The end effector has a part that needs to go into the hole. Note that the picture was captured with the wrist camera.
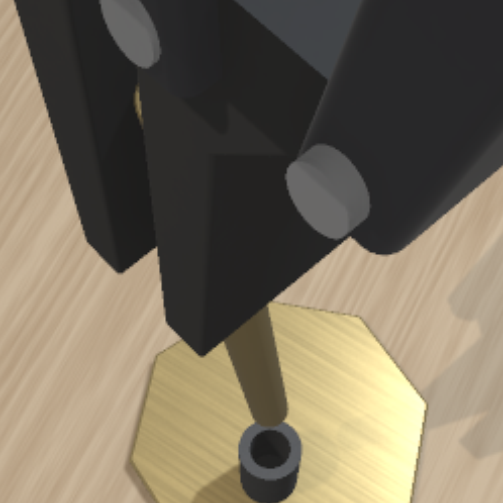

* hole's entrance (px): [270, 449]
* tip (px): [269, 409]
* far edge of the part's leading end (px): [270, 391]
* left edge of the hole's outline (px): [249, 448]
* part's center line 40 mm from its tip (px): [250, 344]
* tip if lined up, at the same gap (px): [272, 411]
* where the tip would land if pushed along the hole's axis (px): [267, 446]
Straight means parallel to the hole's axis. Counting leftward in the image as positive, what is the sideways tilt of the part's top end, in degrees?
5°
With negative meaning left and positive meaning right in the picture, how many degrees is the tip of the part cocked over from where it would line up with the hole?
5°
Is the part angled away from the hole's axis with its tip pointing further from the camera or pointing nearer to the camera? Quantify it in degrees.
further, 5°
